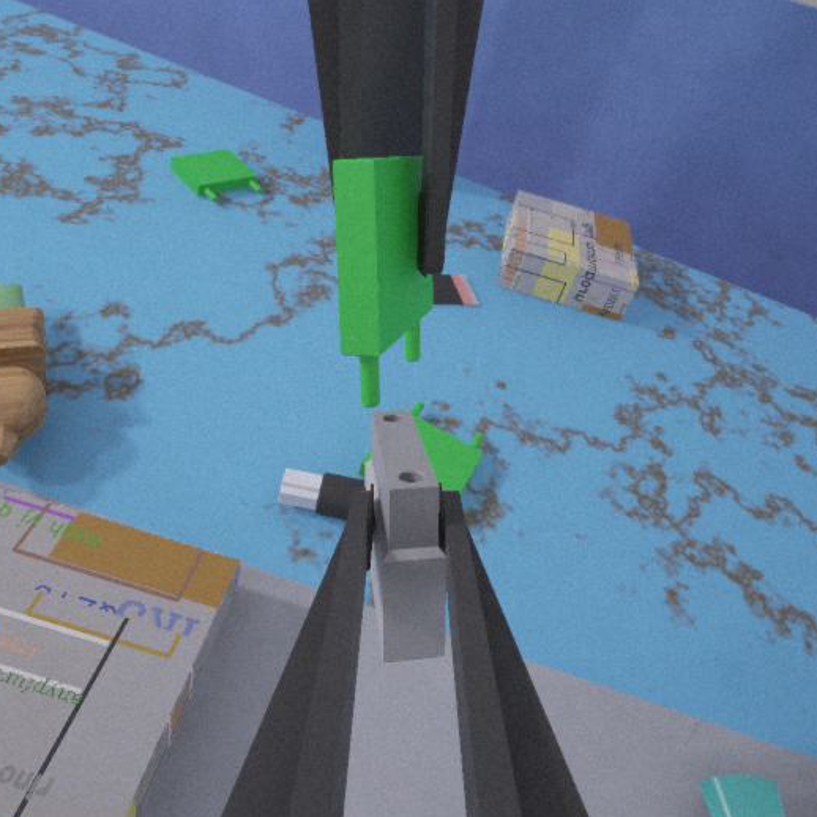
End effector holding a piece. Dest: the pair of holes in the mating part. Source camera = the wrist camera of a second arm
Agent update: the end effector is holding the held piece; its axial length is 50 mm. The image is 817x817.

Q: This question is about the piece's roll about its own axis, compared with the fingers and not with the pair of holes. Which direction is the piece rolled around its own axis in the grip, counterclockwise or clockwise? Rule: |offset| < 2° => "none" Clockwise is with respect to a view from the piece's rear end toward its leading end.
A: Clockwise
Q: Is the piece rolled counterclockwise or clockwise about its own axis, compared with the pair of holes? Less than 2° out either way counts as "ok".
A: Clockwise
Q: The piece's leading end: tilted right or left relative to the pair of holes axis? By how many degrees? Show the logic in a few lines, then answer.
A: Leading end at [393, 380]
50 mm back along its center line: [388, 159]
If it were straight, that would be at [394, 159]
The difference has a component of 6.0 px left
At about 4.64 px/mm, that's 6.0 / 4.64 = 1.3 mm
Its rear end leans asin(1.3 / 50) = 1° that way, so its leading end points right
So: Right, 1°
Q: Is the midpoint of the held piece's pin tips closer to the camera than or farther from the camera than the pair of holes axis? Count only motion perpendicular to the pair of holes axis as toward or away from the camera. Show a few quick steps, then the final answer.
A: Leading end at [393, 380], pair of holes at [401, 444]
Gap along the axis ≈ 13.1 mm
Pushed straight in, it lands at [393, 434]
Its miss has a component of 9.8 px farther from the camera
Scale that way ≈ 1.8 px/mm
Offset = 9.8 / 1.8 = 5.4 mm
So: Farther
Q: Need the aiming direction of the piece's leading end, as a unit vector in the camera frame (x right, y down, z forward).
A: [0.01, 0.98, 0.20]
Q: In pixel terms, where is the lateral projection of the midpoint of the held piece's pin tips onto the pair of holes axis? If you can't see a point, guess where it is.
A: [401, 388]
